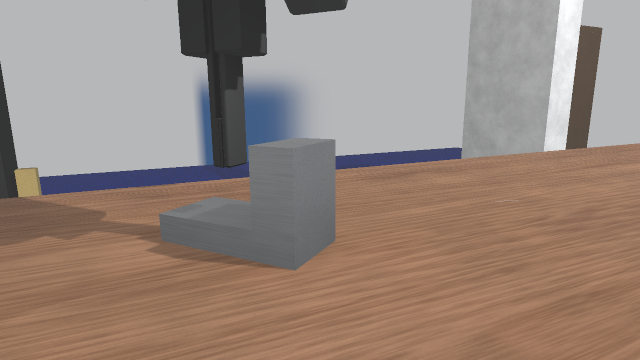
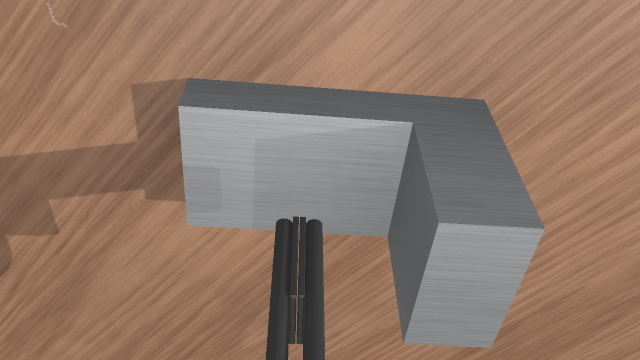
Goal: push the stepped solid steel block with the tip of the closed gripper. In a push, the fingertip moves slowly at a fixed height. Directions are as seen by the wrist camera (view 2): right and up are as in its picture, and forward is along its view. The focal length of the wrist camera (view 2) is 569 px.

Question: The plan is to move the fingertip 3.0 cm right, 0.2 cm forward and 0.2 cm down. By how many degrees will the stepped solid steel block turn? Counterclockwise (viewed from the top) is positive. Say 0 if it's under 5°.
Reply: 0

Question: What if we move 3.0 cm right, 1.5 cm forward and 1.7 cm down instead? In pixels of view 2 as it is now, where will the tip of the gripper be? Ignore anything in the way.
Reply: [424, 304]

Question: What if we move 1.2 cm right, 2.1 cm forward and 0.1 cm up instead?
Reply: [350, 226]

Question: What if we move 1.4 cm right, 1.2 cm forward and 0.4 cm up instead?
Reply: [358, 217]

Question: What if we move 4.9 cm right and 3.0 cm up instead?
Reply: [522, 103]

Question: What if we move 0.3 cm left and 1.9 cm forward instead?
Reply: [288, 232]

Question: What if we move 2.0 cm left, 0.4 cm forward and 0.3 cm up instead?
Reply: [212, 226]
